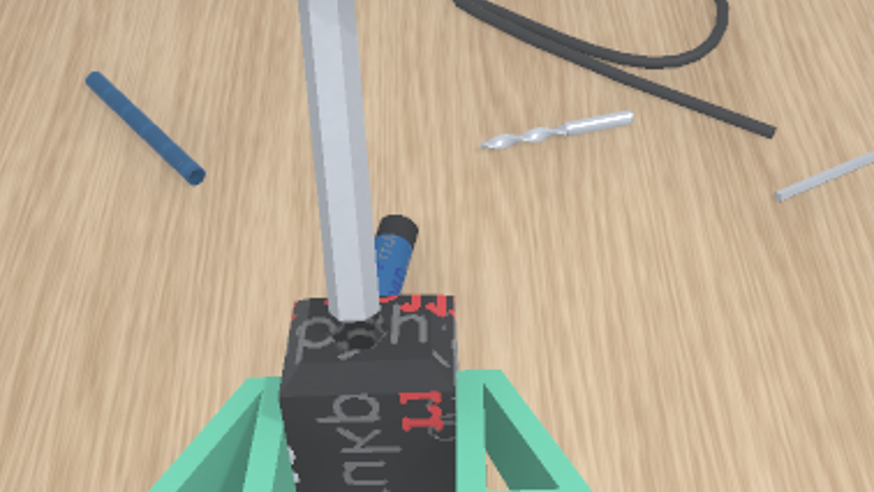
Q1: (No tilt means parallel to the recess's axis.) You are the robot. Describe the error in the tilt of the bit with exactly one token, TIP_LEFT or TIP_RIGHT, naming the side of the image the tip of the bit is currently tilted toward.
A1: TIP_LEFT

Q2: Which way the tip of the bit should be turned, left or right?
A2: It should be turned to the right.

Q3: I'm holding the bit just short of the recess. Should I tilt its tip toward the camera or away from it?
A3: Away from the camera.

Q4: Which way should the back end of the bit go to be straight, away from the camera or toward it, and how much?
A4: Toward the camera, 17 degrees.

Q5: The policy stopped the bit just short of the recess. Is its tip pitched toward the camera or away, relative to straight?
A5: Its tip is pitched toward the camera.
